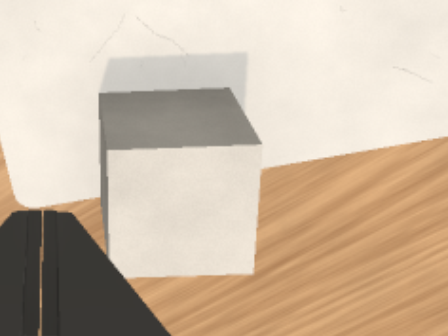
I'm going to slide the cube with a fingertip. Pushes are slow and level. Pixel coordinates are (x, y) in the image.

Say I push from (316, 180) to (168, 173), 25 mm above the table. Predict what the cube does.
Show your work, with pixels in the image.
In the image, it goes mostly left.
The center of mass is at (172, 178). Projected to the push's height, it's at (170, 172).
The push's line passes through the center of mass.
Pushing left, through the center of mass, slides it with almost no turn.
Answer: It slides along with almost no turn.
